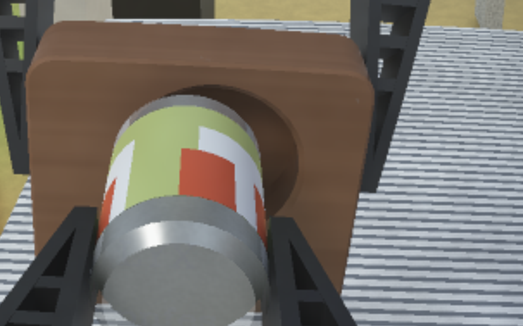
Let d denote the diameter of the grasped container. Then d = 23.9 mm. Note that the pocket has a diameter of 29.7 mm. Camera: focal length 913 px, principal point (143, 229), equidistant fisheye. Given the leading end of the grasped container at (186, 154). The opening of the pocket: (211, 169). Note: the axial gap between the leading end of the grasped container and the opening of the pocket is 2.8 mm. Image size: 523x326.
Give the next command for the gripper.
Shift the grasped container 4.3 mm right and 4.4 mm to the far side. Then push it straight in.
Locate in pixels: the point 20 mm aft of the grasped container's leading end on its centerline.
(183, 223)
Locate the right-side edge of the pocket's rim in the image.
(299, 172)
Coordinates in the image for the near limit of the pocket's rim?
(214, 90)
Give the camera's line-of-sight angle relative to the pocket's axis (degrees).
30.9
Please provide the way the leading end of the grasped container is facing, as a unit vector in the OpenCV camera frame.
[0.07, -0.57, 0.82]
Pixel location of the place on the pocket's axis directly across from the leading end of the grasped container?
(211, 178)
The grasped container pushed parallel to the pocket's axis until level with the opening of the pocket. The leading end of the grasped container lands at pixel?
(186, 146)
